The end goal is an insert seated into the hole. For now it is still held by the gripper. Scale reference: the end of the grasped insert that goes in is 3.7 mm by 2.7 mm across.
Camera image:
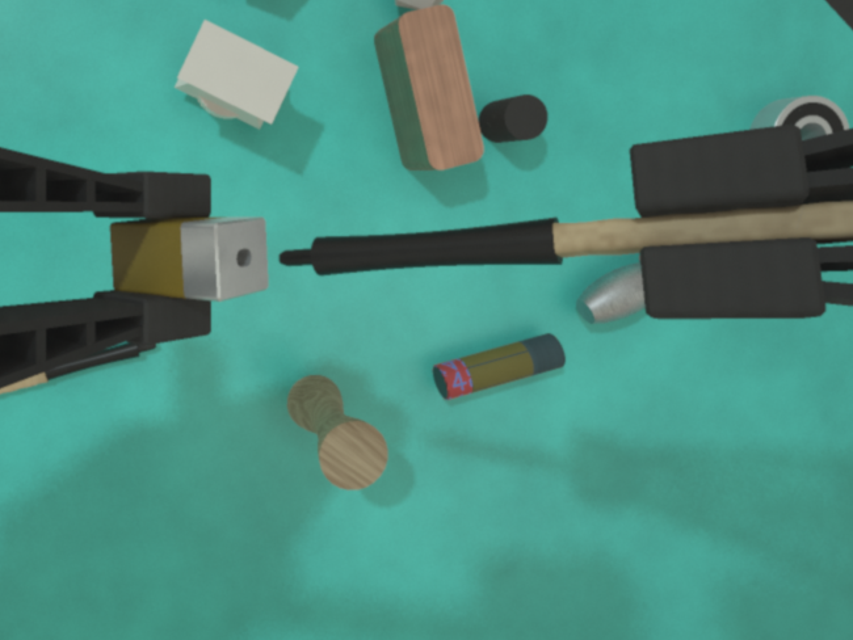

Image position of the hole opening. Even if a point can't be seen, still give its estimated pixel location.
[244, 257]
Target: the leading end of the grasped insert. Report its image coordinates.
[282, 258]
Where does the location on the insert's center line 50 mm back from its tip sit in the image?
[618, 237]
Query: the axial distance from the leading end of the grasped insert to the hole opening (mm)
7 mm
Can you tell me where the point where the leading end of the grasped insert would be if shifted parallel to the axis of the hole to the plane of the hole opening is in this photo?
[247, 257]
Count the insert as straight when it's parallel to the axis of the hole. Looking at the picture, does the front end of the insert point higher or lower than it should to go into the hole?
lower
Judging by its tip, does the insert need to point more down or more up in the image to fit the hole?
up
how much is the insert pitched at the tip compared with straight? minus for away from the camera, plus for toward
+5°
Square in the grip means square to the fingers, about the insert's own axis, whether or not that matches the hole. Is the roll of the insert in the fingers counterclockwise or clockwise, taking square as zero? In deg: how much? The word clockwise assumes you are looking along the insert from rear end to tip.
0 degrees
